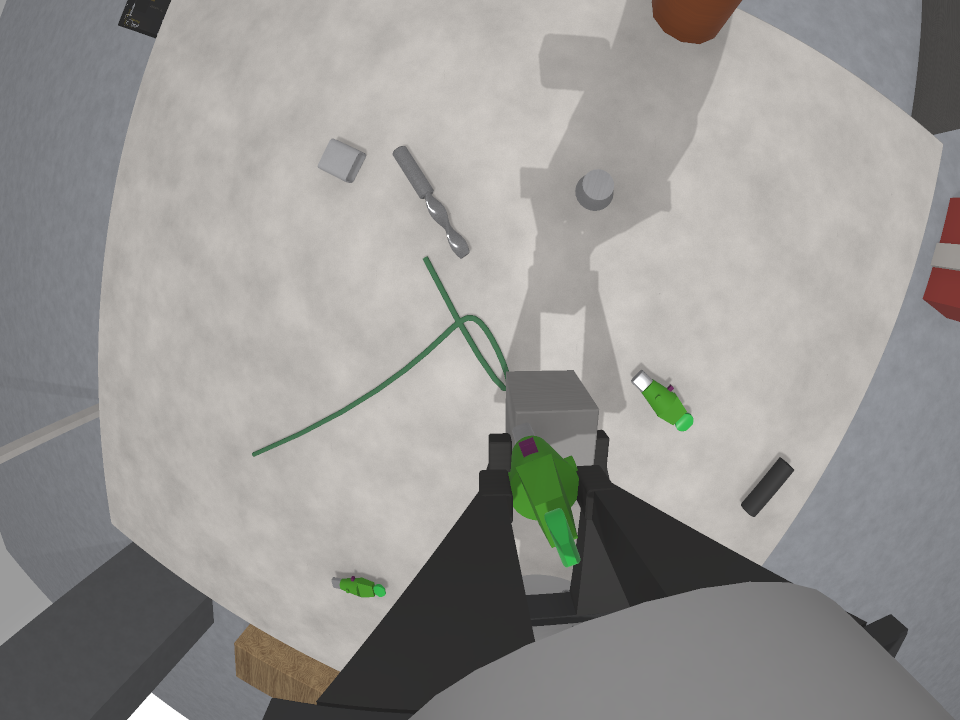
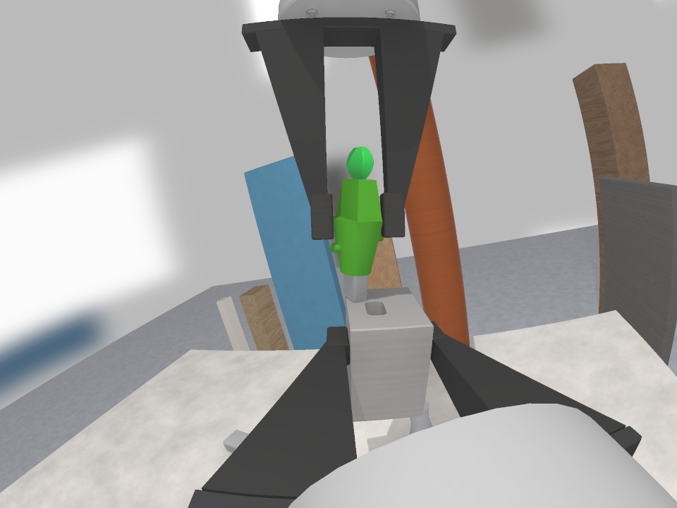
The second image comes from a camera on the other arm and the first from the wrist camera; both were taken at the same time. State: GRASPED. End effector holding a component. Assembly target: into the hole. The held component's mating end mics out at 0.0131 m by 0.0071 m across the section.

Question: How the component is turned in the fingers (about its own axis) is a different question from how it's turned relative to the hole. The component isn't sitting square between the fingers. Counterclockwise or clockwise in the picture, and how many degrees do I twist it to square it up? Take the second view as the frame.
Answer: Clockwise, 20°
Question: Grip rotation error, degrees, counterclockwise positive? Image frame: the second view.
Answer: +20°
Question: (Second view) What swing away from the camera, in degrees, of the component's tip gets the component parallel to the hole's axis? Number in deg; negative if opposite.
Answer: 1
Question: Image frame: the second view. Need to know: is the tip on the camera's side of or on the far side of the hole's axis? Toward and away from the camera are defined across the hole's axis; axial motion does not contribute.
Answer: Far side
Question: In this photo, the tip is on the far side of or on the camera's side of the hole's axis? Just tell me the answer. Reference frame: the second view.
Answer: Far side
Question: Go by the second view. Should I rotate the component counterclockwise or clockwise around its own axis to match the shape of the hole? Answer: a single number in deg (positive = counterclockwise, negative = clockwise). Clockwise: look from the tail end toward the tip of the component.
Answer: -20
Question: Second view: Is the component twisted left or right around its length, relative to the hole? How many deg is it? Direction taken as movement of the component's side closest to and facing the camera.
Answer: 20° right
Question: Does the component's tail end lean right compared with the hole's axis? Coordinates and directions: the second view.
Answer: Yes
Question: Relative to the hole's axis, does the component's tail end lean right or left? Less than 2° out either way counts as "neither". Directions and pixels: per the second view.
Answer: Right
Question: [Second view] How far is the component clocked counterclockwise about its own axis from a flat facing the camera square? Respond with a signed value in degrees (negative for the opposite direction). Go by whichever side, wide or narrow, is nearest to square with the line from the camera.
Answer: 26
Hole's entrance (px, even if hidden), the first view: x=544, y=468
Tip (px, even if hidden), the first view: x=525, y=438
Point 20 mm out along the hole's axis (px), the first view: x=552, y=498
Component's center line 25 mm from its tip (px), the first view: x=538, y=473
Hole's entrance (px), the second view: x=375, y=308
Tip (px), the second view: x=354, y=296
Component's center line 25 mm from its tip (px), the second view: x=356, y=241
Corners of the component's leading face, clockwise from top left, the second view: x=342, y=292, x=355, y=291, x=367, y=300, x=353, y=302
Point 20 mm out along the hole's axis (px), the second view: x=375, y=261
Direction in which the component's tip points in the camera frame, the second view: [-0.03, 0.97, 0.23]
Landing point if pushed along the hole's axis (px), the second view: x=354, y=297
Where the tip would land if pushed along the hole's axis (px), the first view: x=525, y=438
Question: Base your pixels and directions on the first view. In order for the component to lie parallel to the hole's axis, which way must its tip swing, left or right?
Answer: Right
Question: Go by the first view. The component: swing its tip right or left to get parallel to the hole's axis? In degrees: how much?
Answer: 3° right
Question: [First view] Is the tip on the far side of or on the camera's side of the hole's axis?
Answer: Camera's side
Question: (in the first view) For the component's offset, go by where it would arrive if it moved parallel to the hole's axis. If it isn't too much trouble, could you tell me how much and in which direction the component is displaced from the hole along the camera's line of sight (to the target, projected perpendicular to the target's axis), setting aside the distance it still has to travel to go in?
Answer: 14.8 mm toward the camera
